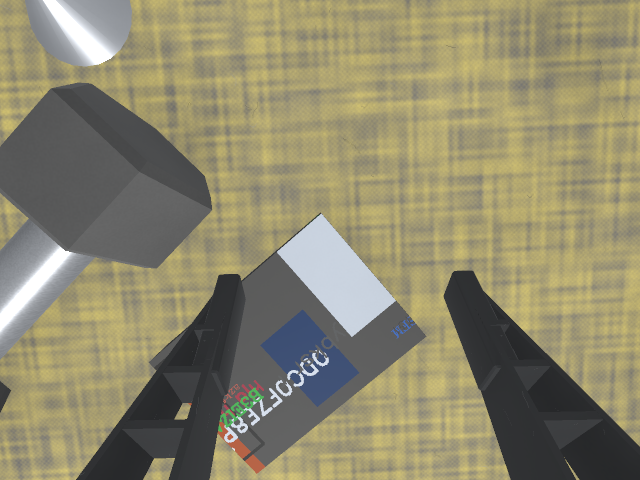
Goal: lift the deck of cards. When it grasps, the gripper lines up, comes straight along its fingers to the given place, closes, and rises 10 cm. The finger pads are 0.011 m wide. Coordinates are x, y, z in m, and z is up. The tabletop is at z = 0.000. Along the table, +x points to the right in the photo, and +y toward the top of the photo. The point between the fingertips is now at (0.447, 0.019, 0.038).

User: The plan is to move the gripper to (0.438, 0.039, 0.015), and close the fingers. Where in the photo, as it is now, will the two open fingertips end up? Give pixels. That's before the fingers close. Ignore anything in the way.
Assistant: (231, 224) and (404, 222)

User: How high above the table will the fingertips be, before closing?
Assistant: 0.015 m

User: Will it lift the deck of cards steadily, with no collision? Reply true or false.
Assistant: false
